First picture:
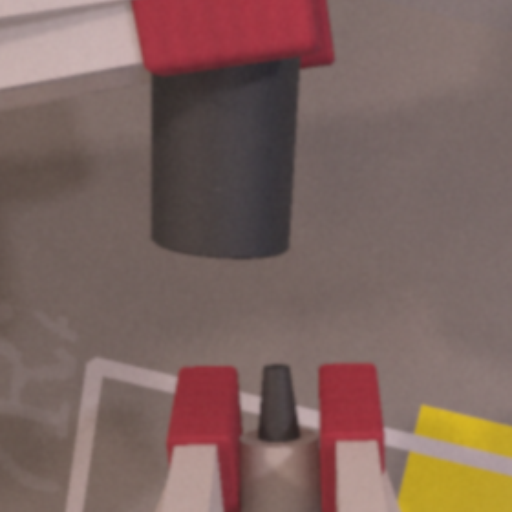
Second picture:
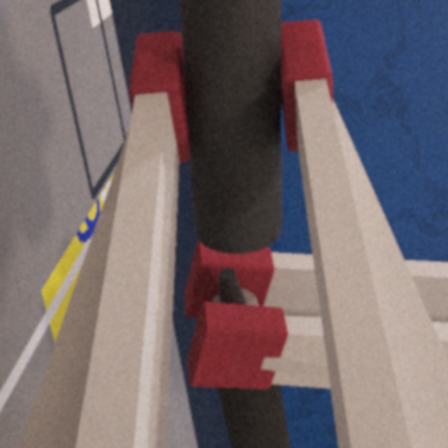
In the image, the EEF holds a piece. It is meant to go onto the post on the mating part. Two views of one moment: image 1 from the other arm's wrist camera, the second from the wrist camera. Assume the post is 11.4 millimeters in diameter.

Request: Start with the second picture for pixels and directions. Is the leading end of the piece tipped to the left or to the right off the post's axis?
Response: Left

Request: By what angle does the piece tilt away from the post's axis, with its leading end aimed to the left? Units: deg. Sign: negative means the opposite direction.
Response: 7

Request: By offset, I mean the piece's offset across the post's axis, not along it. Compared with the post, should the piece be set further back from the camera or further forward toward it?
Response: Further back

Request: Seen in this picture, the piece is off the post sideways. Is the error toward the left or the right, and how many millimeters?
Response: Toward the right, 4 mm

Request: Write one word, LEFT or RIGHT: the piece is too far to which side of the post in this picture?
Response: RIGHT

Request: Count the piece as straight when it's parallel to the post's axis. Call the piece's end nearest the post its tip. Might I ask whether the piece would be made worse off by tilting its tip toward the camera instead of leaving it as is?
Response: Yes

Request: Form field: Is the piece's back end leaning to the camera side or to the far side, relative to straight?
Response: The back end leans 5° to the far side.

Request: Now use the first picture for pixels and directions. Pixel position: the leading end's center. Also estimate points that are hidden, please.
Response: (220, 244)

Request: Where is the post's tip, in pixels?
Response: (276, 366)

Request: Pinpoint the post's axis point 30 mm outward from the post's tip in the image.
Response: (266, 117)

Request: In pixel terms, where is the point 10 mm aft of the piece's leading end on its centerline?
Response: (223, 156)

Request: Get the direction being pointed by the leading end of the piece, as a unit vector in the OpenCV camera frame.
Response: [-0.10, 0.91, 0.41]

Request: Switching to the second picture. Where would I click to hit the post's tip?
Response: (226, 273)

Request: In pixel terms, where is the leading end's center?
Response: (238, 229)

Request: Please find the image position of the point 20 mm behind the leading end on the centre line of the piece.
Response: (235, 133)

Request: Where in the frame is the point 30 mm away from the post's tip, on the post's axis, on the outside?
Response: (202, 152)

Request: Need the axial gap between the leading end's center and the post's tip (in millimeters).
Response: 16

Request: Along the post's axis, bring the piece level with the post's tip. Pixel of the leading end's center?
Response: (249, 289)

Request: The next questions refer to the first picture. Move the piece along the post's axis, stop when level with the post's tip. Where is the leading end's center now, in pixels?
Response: (228, 373)
